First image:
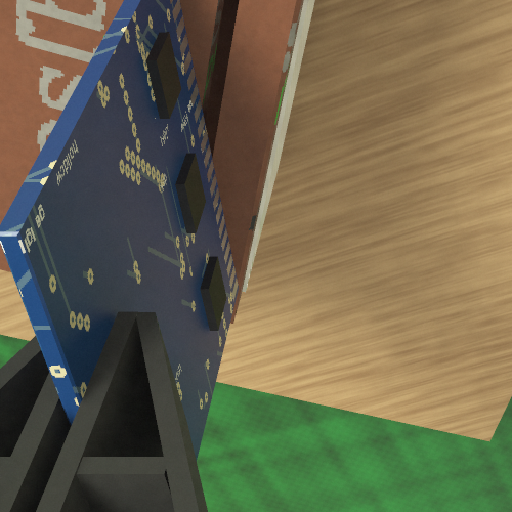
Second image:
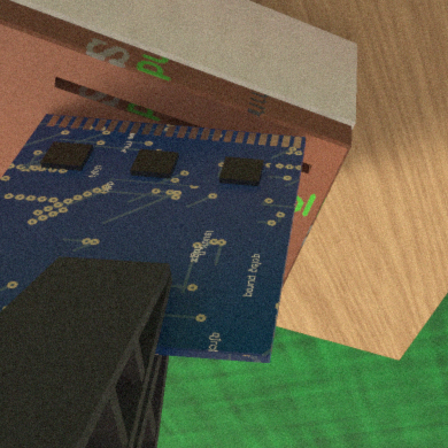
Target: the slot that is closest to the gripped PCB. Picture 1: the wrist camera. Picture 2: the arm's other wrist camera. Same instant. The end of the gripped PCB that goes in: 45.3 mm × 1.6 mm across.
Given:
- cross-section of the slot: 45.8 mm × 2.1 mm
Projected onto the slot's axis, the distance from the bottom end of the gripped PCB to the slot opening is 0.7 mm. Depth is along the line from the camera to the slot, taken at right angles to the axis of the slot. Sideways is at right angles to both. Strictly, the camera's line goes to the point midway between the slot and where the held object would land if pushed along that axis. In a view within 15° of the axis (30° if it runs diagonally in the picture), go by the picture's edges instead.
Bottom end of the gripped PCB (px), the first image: (201, 136)
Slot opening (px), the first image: (204, 146)
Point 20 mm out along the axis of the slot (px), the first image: (168, 248)
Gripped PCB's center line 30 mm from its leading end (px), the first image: (147, 294)
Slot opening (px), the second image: (188, 127)
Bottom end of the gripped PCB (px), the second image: (177, 128)
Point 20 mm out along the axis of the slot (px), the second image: (166, 196)
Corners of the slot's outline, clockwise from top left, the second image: (55, 76), (312, 165), (308, 174), (54, 86)
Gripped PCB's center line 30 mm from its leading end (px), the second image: (132, 235)
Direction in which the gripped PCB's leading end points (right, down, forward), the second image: [0.02, -0.67, 0.74]
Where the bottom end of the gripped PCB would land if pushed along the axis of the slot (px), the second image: (178, 126)
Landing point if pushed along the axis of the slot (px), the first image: (202, 133)

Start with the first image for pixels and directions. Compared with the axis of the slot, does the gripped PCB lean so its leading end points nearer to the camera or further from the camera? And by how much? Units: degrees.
Further, 2°

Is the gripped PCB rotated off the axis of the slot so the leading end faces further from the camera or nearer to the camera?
Further

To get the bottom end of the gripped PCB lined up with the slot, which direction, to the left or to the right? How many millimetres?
Right, 1 mm

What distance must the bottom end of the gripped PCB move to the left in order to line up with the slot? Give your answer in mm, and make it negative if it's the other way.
-1

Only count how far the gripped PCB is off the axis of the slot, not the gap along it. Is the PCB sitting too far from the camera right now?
No

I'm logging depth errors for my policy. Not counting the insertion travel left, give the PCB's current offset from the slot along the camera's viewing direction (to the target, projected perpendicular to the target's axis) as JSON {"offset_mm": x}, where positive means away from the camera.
{"offset_mm": -2}

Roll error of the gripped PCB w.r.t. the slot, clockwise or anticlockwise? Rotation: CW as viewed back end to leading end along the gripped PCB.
Anticlockwise
